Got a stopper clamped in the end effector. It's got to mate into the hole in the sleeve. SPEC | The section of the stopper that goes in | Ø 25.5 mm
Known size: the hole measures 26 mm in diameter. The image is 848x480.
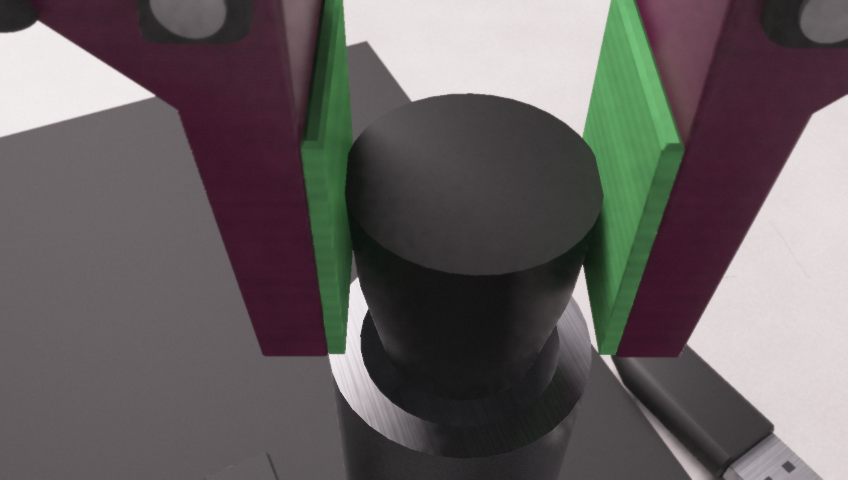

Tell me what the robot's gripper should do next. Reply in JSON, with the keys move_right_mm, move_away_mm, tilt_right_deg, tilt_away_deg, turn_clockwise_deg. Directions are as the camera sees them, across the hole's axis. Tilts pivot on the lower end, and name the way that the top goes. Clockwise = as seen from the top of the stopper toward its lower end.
{"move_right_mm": 0.0, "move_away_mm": 0.0, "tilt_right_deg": 0, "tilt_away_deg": 0, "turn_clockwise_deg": 0}
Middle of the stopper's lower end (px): (460, 331)
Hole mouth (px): (459, 337)
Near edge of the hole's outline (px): (452, 426)
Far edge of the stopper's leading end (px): (465, 271)
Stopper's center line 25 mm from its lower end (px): (471, 195)
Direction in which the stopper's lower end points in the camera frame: [-0.01, 0.67, 0.75]
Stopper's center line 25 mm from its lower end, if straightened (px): (471, 195)
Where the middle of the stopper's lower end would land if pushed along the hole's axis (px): (460, 337)
